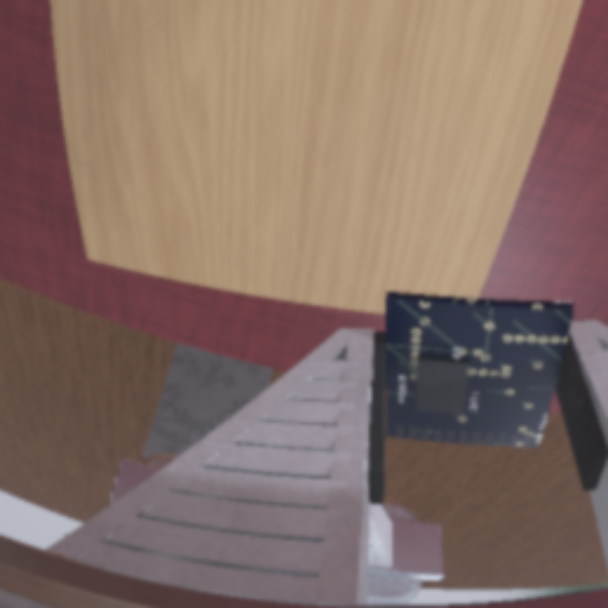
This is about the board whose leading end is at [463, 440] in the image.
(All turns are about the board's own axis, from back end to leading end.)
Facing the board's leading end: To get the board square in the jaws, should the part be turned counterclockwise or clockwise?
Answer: Clockwise
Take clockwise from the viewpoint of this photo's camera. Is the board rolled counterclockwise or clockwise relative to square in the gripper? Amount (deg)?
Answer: Clockwise, 8°
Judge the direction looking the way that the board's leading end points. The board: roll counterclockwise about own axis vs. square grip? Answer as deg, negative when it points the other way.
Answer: -8
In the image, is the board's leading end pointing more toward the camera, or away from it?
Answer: Away
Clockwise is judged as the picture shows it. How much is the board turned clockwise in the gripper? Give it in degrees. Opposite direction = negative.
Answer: 8
